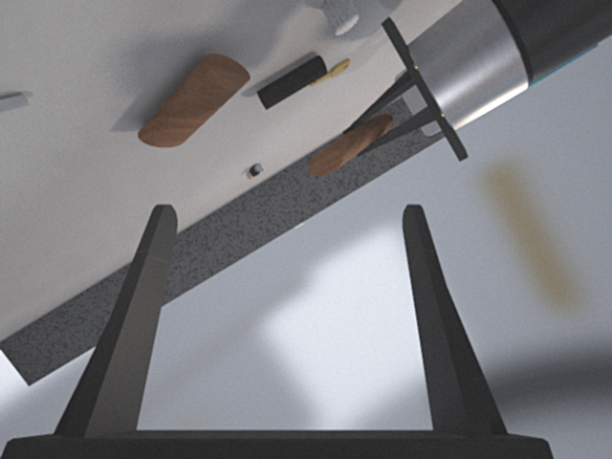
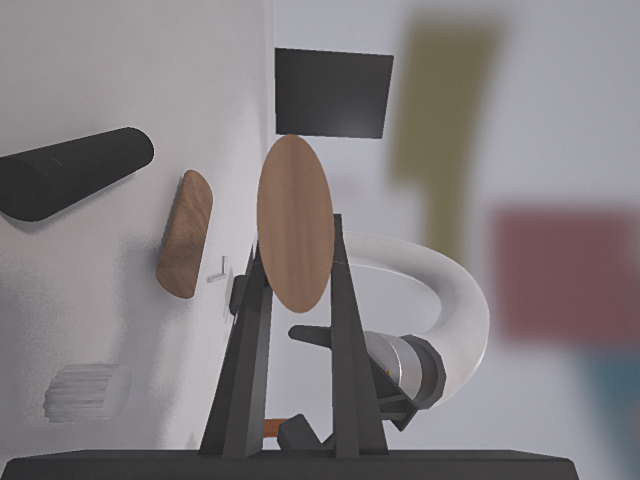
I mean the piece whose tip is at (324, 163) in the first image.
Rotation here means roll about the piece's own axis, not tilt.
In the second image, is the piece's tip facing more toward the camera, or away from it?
away
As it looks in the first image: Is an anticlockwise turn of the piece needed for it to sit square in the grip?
yes
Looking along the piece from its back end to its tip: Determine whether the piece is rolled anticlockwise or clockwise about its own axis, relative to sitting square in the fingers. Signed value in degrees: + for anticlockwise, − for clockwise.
+4
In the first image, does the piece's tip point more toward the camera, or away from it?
toward
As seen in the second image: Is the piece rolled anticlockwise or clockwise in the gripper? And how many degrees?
4° anticlockwise
